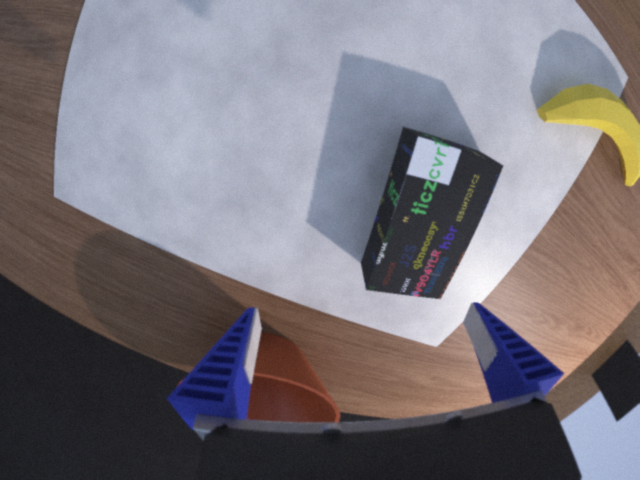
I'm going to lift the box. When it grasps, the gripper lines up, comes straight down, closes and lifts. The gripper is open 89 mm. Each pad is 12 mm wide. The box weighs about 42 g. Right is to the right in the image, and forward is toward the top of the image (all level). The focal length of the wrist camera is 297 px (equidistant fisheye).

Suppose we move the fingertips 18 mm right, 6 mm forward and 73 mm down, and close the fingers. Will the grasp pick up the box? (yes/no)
no

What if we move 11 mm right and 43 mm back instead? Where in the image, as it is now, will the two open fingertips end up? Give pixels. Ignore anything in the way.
[292, 375] and [458, 365]

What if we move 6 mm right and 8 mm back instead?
[277, 332] and [472, 324]

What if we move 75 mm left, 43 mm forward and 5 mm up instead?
[72, 233] and [286, 231]

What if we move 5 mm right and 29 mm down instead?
[279, 274] and [454, 272]

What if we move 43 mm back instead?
[271, 374] and [440, 368]

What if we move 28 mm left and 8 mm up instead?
[191, 328] and [412, 331]
